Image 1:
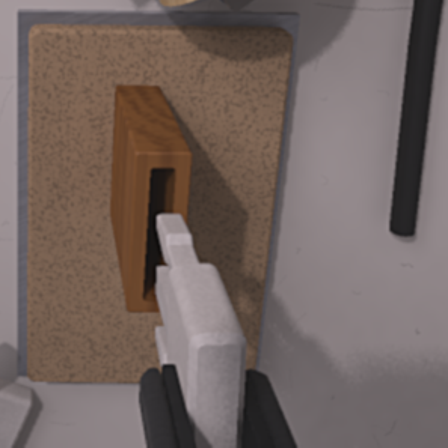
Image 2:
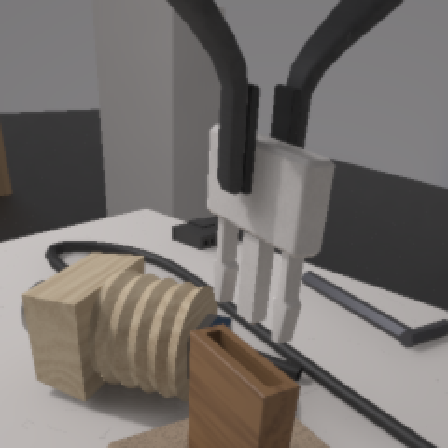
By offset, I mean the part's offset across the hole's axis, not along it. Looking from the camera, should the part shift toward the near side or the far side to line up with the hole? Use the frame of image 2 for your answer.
Far side
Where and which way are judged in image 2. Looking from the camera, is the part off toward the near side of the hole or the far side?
Near side
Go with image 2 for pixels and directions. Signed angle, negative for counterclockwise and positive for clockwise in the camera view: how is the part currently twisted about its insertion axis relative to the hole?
-3°
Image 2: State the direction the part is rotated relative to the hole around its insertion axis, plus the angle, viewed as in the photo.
counterclockwise, 3°
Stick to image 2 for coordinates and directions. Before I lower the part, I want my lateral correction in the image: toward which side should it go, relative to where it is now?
The left.
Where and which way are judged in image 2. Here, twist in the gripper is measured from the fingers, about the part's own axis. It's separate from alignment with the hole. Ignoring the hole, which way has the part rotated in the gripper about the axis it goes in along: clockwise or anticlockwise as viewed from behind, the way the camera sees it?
anticlockwise
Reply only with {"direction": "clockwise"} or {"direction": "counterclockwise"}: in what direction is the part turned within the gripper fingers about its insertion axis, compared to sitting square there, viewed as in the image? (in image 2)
{"direction": "counterclockwise"}
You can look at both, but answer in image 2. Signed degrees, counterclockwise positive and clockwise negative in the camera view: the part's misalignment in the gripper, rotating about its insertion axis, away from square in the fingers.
3°
